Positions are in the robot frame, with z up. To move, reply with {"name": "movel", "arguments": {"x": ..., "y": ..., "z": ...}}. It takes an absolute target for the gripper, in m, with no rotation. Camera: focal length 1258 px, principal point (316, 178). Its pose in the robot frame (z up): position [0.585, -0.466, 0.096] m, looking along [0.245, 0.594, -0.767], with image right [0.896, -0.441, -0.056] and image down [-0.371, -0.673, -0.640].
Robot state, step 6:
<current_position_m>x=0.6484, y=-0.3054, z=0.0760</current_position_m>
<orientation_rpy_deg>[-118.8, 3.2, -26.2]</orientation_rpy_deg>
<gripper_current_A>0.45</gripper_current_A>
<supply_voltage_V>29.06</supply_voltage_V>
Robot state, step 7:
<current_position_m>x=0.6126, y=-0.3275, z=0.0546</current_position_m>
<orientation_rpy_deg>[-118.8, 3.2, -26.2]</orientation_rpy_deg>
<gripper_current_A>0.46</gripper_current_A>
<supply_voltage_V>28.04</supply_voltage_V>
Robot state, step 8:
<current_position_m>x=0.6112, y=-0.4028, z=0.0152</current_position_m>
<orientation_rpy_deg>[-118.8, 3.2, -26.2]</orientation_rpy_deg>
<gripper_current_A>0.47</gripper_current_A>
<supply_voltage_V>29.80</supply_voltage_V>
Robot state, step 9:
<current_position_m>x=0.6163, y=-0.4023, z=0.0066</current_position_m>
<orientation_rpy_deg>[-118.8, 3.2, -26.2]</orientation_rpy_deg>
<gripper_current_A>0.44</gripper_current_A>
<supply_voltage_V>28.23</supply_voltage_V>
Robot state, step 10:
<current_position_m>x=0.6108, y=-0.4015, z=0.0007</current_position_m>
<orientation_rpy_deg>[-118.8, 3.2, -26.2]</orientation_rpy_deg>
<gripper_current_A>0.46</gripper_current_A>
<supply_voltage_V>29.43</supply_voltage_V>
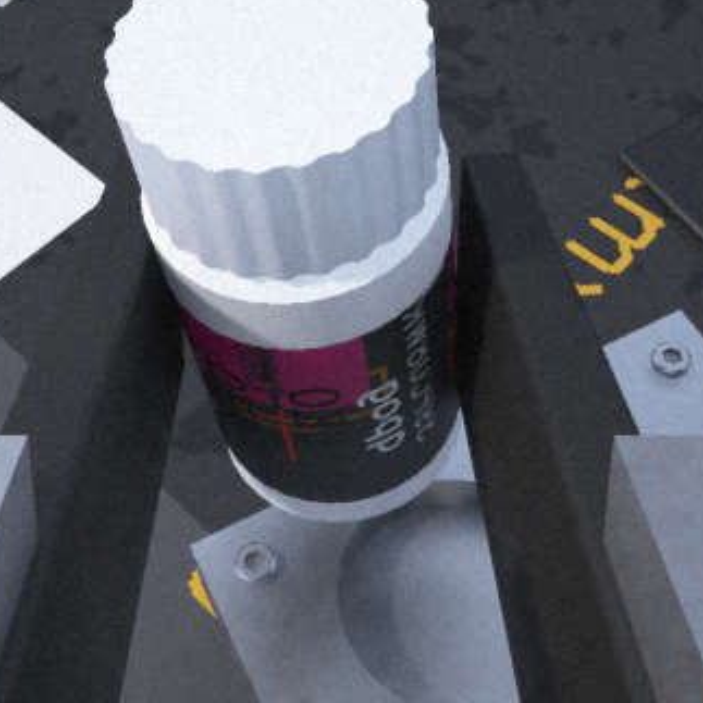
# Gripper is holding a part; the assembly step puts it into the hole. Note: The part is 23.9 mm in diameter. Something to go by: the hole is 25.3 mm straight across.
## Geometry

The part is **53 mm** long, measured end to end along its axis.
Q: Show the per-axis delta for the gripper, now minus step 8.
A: x=-0.0004, y=0.0013, z=-0.0145
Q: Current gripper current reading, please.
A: 0.46 A
